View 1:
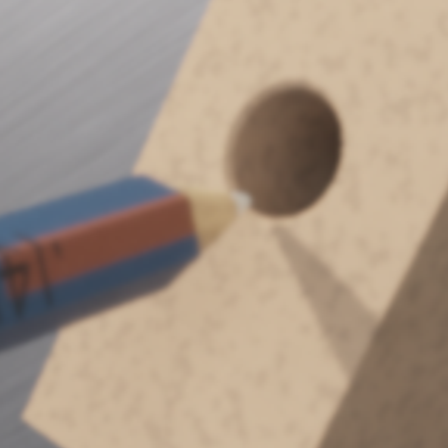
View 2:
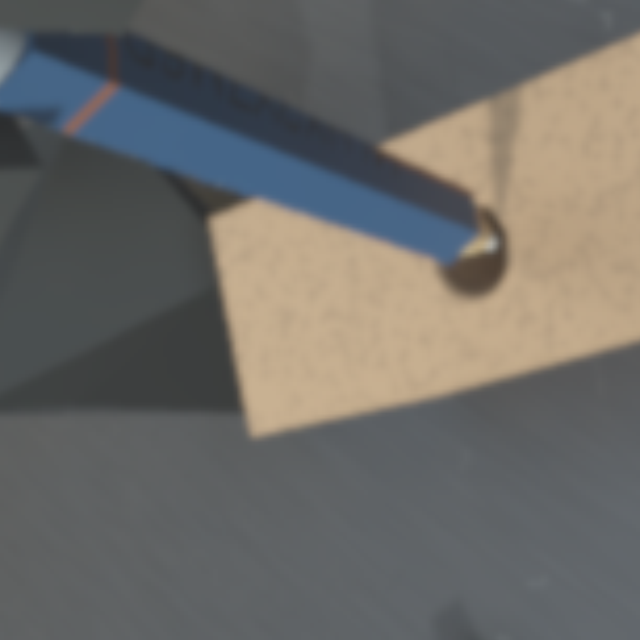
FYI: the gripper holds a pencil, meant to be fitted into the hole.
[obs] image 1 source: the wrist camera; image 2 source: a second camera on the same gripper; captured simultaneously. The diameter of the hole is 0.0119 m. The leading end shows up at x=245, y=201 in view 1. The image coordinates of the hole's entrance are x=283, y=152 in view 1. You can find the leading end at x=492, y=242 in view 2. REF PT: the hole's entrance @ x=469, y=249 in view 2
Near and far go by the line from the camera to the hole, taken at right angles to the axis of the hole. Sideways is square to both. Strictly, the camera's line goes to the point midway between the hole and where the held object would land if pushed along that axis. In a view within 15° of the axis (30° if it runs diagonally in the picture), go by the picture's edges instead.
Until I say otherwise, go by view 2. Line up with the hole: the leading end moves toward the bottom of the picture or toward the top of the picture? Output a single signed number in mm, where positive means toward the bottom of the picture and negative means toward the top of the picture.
+0.6
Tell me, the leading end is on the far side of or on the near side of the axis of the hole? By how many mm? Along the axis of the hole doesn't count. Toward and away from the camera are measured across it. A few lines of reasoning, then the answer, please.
View 2: leading end at x=492, y=242, hole at x=469, y=249
View 1: leading end at x=245, y=201, hole at x=283, y=152
Let g be the gap along the axis, d the offset away from view 2's camera, and s the offset downward in view 2
s ≈ -0.6 mm
In view 2 it looks -2.8 mm out along the axis: 0.66 g + 0.75 d = -2.8
In view 1 it looks 5.1 mm across the axis (down is positive): -0.96 d - 0.27 s = 5.1
Solving: g = 1.6 mm, d = -5.1 mm
=> near side, 5.1 mm
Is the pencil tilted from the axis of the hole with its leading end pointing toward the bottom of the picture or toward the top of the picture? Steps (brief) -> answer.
Leading end at x=492, y=242
50 mm back along its center line: x=268, y=151
If it were straight, that would be at x=145, y=278
The difference has a component of 110.2 px toward the top of the picture
At about 10.85 px/mm, that's 110.2 / 10.85 = 10.2 mm
Its tail end leans asin(10.2 / 50) = 12° that way, so its leading end points toward the bottom of the picture
=> down
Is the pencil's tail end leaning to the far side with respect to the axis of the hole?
no
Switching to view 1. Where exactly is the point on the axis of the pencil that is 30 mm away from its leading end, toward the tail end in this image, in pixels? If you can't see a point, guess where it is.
x=30, y=273
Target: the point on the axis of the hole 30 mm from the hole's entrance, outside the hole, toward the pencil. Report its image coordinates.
x=70, y=72
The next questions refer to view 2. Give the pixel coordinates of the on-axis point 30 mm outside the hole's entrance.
x=283, y=269
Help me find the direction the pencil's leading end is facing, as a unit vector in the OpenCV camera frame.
[0.38, 0.29, 0.88]
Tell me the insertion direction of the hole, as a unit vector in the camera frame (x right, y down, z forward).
[0.63, 0.04, 0.78]
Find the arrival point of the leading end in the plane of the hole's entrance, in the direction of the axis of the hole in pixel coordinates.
x=500, y=241
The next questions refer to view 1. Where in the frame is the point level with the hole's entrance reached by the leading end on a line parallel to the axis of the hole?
x=255, y=204
